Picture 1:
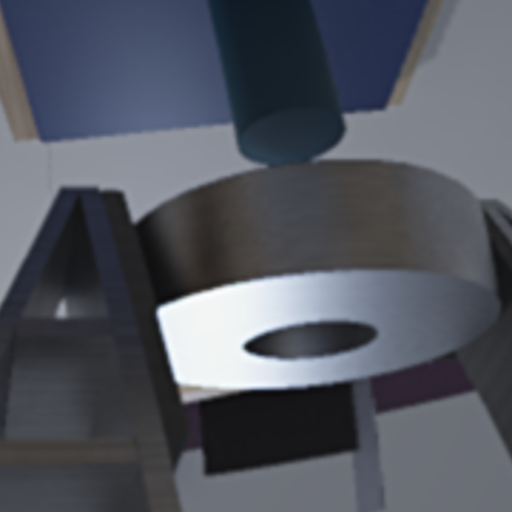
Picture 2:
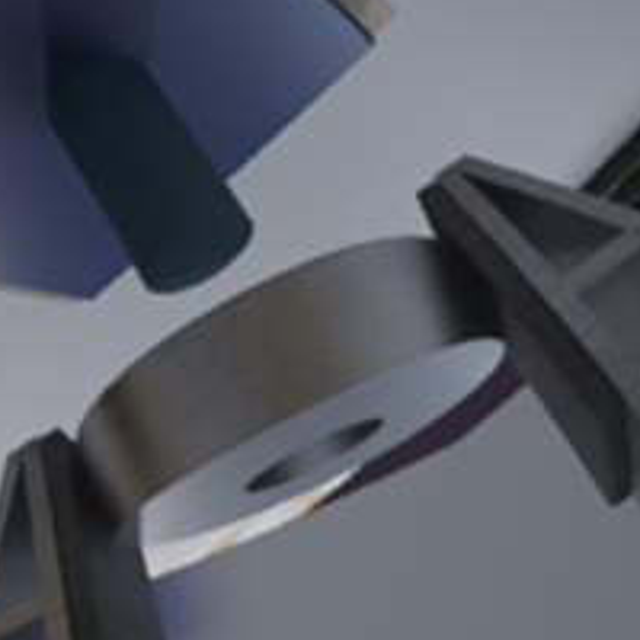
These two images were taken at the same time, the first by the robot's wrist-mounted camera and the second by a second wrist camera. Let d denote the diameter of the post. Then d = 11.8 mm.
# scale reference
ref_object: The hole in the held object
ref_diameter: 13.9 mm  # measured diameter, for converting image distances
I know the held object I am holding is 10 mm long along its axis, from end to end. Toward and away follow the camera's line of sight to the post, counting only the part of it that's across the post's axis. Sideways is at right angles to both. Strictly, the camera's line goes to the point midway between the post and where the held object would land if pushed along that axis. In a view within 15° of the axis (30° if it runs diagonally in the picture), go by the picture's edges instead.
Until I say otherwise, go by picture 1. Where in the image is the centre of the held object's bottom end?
[300, 249]

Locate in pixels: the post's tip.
[292, 138]

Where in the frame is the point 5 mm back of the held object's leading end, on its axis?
[305, 296]

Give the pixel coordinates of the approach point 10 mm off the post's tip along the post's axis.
[310, 227]

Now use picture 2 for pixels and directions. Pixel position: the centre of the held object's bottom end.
[269, 360]

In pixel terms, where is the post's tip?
[199, 256]

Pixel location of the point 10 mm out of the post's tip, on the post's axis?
[252, 346]

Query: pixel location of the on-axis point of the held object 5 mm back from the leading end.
[293, 409]

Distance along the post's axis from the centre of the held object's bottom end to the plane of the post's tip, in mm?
10.8 mm

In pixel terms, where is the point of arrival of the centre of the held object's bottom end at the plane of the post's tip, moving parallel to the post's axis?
[213, 265]

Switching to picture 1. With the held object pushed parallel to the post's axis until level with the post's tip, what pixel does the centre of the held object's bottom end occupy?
[283, 155]

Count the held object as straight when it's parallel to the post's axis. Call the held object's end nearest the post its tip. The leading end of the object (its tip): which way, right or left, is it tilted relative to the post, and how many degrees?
Right, 3°

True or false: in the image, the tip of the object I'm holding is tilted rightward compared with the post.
True

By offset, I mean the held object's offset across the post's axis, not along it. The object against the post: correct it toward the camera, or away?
toward the camera

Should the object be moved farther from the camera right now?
No

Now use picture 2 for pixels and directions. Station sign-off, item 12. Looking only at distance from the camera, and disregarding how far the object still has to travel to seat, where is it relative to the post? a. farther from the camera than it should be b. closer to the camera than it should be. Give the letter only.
a

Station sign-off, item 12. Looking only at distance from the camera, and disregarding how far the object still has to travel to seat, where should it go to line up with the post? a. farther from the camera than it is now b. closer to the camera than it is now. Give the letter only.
b

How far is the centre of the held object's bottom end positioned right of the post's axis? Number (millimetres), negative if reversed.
0.7
